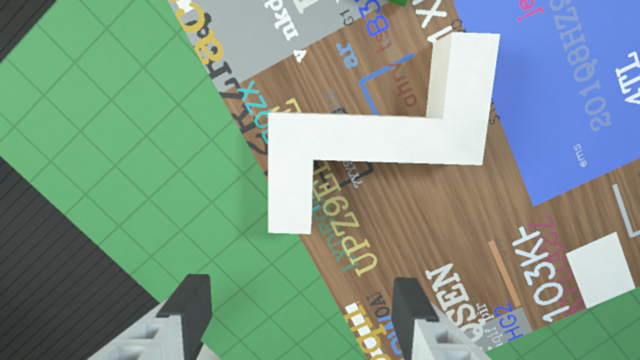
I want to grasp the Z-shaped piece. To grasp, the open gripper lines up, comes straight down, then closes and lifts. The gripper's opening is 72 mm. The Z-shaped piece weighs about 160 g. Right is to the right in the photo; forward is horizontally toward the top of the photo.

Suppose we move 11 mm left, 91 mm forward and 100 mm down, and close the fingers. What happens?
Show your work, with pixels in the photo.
Open fingertips: (233, 78) and (347, 80)
Their height above the table: 7 mm
Way in: clear.
Between the pads: nothing. They close 12 mm to the side of it.
Answer: The fingers miss it, and close on air.

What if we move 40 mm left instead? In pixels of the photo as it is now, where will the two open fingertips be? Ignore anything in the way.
(112, 295) and (293, 298)

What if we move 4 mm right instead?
(222, 296) and (402, 299)

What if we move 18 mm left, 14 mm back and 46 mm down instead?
(205, 272) and (339, 275)

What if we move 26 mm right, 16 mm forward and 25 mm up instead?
(267, 294) and (492, 298)

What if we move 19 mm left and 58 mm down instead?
(209, 240) and (337, 242)

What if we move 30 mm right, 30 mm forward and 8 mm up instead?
(284, 232) and (484, 236)

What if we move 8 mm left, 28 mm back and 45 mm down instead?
(225, 298) and (357, 300)
